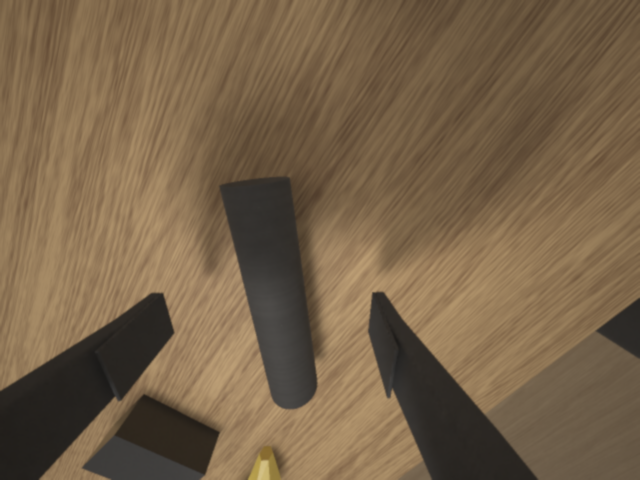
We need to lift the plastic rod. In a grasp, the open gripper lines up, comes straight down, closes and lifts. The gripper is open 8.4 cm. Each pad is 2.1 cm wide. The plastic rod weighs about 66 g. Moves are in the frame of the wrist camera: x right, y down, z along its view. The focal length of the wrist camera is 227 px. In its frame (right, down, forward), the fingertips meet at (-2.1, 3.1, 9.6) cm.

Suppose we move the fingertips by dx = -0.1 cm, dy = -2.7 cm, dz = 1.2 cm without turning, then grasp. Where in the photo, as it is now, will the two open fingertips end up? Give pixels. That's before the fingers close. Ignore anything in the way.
(184, 248) and (361, 248)

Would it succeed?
Yes.
